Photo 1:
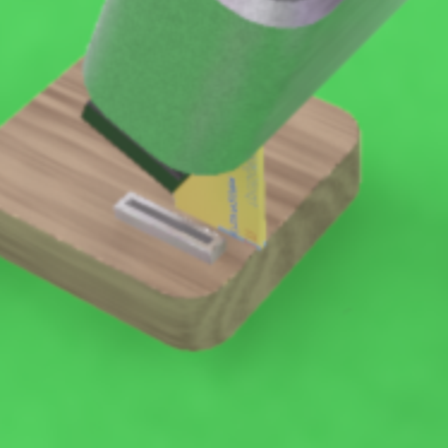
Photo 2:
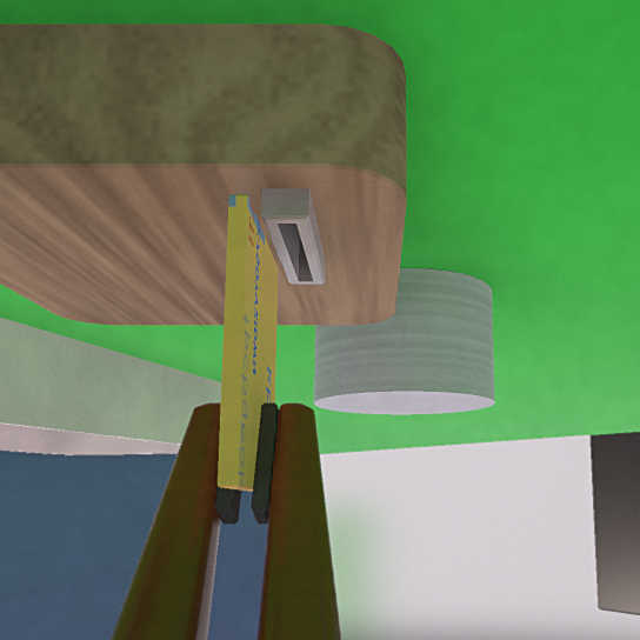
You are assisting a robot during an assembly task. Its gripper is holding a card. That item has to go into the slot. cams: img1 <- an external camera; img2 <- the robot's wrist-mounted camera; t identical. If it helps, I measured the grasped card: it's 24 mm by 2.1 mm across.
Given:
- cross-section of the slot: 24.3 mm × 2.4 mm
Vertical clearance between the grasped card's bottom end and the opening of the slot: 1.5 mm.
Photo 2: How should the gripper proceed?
Shift the card 6 mm right and 11 mm away from the camera. Then push it straight in.
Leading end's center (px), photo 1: (220, 226)
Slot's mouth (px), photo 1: (169, 220)
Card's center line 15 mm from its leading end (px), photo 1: (217, 178)
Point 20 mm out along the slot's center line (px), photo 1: (162, 157)
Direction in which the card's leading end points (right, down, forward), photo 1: [0.00, 0.75, 0.66]
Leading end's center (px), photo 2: (257, 236)
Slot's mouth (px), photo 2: (297, 256)
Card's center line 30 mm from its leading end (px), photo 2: (249, 473)
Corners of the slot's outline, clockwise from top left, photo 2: (277, 223), (296, 223), (313, 281), (298, 281)
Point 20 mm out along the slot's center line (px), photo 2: (295, 393)
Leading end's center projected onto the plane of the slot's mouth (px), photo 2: (257, 224)
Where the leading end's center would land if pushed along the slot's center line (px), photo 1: (220, 230)
